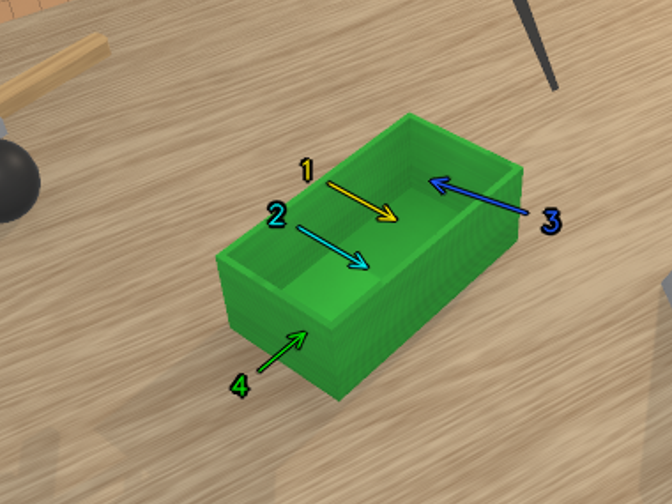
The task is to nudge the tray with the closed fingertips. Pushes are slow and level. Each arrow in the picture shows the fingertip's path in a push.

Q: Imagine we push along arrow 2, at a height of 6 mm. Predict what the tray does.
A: It slides along with almost no turn.

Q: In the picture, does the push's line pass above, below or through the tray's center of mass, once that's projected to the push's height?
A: Through it

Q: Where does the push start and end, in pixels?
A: From (298, 227) to (365, 266)
